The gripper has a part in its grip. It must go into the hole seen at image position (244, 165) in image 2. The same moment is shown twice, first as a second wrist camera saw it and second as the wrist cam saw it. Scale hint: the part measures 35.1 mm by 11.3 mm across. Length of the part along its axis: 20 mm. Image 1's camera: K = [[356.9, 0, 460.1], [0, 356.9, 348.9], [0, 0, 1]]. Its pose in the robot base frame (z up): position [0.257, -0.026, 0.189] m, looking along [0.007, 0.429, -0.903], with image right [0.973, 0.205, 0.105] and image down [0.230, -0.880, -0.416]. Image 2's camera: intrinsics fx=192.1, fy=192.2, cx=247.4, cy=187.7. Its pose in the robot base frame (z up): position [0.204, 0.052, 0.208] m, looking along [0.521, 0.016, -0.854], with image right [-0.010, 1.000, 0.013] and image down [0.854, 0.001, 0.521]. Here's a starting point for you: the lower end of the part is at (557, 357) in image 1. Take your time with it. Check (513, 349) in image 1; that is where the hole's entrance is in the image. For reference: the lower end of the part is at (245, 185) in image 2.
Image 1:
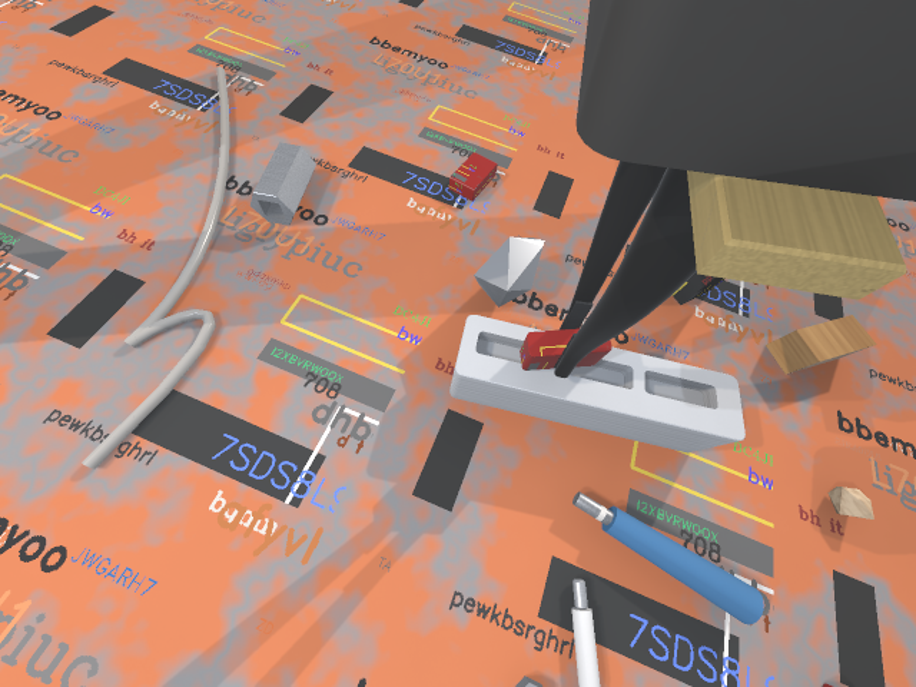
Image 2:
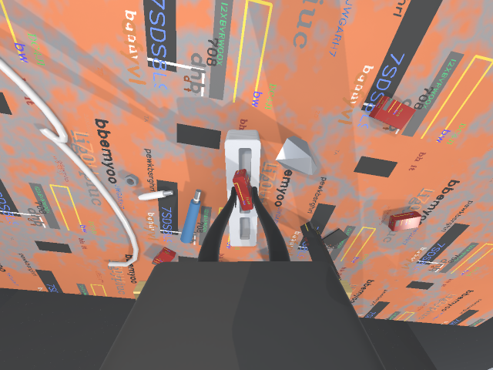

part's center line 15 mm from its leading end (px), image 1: (565, 345)
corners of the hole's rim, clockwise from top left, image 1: (479, 330), (551, 347), (548, 370), (474, 352)
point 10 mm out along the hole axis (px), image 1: (518, 340)
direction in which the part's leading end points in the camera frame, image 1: [0.00, 0.35, 0.94]
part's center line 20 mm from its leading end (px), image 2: (243, 194)
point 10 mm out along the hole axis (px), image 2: (244, 170)
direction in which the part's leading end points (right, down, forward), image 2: [0.08, -0.44, 0.89]
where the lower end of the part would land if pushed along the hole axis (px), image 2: (245, 184)
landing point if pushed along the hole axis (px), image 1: (555, 359)

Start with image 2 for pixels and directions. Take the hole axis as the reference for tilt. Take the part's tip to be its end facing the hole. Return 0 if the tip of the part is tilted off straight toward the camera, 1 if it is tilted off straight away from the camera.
1

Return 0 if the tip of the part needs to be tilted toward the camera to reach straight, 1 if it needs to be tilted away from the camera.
0

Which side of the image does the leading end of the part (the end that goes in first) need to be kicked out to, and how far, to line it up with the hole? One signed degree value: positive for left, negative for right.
6°

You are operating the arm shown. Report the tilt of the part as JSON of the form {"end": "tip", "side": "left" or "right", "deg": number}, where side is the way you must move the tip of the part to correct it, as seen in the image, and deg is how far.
{"end": "tip", "side": "left", "deg": 6}

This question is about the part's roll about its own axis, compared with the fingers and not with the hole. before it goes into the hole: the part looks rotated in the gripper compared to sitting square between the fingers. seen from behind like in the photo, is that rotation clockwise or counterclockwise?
counterclockwise

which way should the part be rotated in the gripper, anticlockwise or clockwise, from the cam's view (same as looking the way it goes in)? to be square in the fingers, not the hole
clockwise

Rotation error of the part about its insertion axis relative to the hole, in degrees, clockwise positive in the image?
-16

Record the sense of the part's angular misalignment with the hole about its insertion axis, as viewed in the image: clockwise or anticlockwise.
anticlockwise

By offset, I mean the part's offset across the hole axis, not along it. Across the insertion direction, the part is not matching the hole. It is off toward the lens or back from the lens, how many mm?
Back from the lens, 20.8 mm.

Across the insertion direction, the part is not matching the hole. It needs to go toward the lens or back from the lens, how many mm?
Toward the lens, 20.8 mm.

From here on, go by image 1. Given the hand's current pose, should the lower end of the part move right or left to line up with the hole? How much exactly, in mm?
left, 20.5 mm

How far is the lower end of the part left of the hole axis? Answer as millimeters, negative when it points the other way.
-20.5
